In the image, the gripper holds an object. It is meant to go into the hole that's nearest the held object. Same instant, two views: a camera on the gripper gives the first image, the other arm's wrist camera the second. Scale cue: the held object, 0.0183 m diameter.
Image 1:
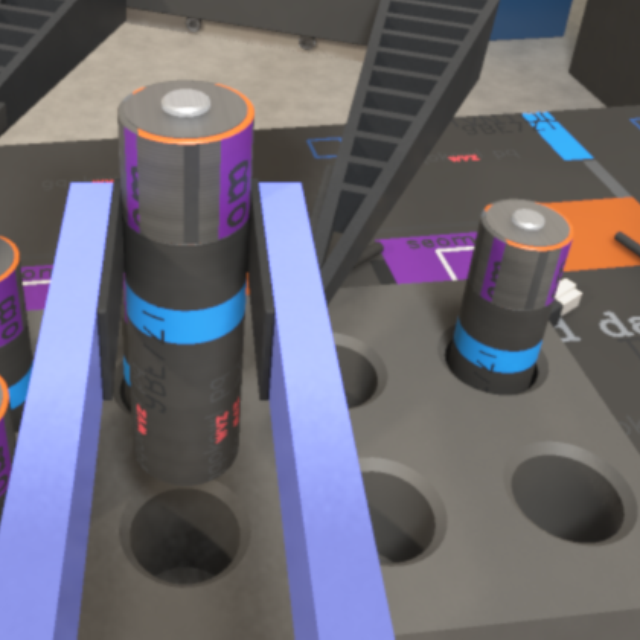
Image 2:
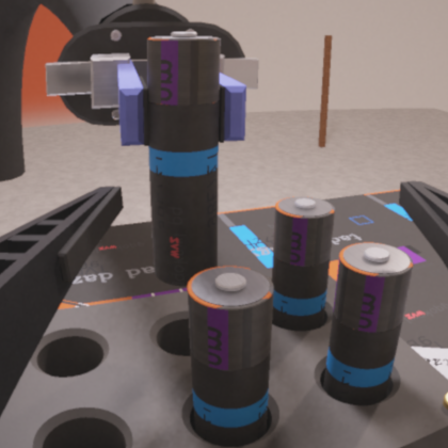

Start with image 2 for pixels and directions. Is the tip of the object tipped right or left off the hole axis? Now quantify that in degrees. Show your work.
Tip at (186, 271)
50 mm back along its center line: (183, 96)
If it were straight, that would be at (183, 95)
The difference has a component of 0.3 px right
At about 3.91 px/mm, that's 0.3 / 3.91 = 0.1 mm
Its back end leans asin(0.1 / 50) = 0° that way
Answer: 0°

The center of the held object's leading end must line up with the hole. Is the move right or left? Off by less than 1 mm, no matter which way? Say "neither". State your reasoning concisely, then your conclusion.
Tip at (186, 271), hole at (189, 332)
Gap along the axis ≈ 21.9 mm
Pushed straight in, it lands at (188, 333)
Its miss has a component of 0.3 px left
Scale that way ≈ 3.23 px/mm
Offset = 0.3 / 3.23 = 0.1 mm
Answer: neither

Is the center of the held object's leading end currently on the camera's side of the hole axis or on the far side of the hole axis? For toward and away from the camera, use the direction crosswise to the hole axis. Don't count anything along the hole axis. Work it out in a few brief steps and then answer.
Image 2: tip at (186, 271), hole at (189, 332)
Image 1: tip at (185, 444), hole at (185, 527)
Let g be the gap along the axis, d the offset away from image 2's camera, and s the offset to the right in image 2
s ≈ -0.1 mm
In image 2 it looks 17.5 mm out along the axis: 0.82 g + 0.58 d = 17.5
In image 1 it looks 13.5 mm out along the axis: 0.59 g - 0.8 d + 0.11 s = 13.5
Solving: g = 21.9 mm, d = -0.8 mm
Answer: Camera's side
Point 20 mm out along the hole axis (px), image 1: (184, 454)
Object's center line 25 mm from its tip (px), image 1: (185, 335)
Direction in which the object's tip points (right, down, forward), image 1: [0.00, 0.84, 0.54]
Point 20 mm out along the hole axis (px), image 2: (186, 275)
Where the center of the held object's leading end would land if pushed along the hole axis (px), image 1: (185, 524)

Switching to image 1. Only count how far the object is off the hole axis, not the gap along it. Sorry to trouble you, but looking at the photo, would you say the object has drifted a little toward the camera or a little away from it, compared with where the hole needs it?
away

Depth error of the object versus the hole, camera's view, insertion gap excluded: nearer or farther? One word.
farther
